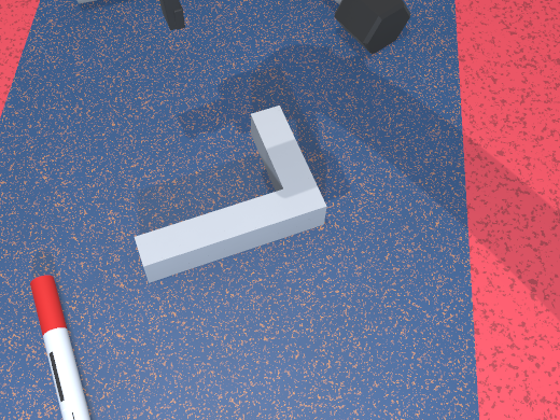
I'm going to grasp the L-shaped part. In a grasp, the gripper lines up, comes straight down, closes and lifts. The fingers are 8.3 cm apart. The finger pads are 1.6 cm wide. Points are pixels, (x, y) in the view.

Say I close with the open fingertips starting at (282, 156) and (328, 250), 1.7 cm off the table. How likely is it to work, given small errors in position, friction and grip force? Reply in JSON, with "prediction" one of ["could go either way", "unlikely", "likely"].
{"prediction": "unlikely"}
